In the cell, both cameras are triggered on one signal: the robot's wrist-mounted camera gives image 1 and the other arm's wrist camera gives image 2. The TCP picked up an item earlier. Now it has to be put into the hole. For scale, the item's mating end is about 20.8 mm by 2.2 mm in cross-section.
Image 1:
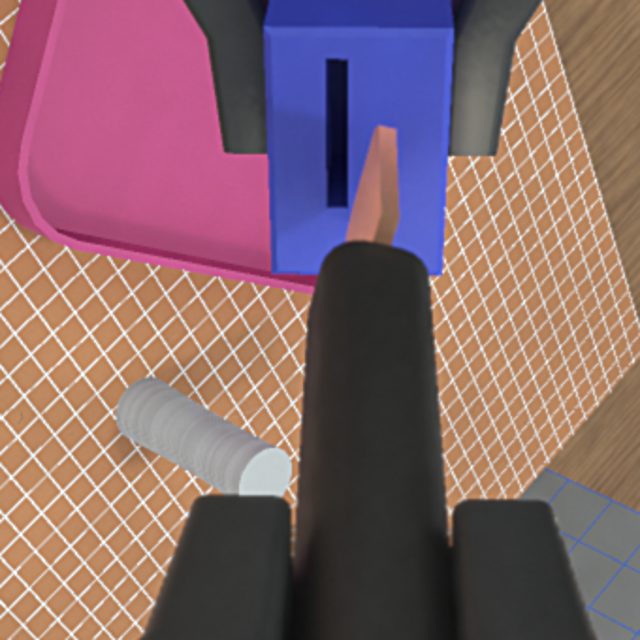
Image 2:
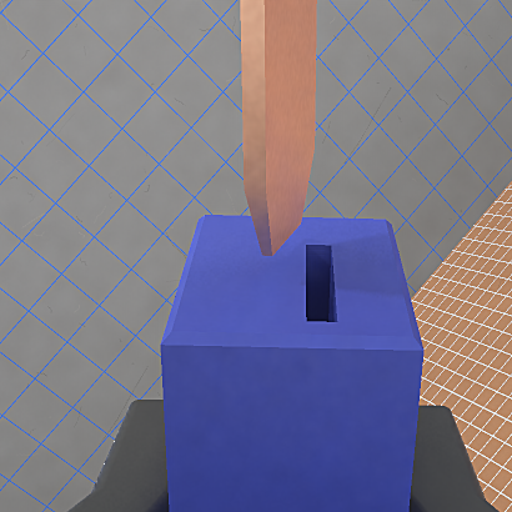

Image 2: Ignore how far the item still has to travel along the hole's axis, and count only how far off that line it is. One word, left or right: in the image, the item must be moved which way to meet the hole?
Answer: right
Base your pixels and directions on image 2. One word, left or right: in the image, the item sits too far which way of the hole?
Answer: left
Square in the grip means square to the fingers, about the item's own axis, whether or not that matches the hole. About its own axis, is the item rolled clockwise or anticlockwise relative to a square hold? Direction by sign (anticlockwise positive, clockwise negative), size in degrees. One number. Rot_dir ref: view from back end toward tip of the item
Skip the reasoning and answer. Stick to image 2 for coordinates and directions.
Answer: -13.8
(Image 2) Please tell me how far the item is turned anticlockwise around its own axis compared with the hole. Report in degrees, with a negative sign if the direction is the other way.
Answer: -13.8
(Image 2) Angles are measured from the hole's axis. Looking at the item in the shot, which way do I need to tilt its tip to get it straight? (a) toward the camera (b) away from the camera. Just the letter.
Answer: b
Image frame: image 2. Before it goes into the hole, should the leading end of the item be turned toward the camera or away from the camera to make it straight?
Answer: away
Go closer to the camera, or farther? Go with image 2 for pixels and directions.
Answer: Closer.
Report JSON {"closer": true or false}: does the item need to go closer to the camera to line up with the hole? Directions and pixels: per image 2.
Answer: {"closer": true}
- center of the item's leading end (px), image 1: x=367, y=171
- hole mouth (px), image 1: x=337, y=135
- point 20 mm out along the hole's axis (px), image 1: x=332, y=197
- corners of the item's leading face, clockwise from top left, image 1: x=374, y=129, x=382, y=131, x=359, y=212, x=351, y=210
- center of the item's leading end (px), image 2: x=282, y=238
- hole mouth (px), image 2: x=320, y=279
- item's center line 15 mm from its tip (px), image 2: x=282, y=98
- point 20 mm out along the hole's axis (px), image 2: x=326, y=91
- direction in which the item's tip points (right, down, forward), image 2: [-0.01, 0.90, 0.43]
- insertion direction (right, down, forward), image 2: [-0.03, 0.88, 0.47]
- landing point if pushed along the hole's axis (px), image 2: x=282, y=265
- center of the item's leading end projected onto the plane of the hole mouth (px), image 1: x=367, y=161
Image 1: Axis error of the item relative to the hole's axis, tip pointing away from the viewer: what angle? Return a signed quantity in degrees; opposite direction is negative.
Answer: -2.5
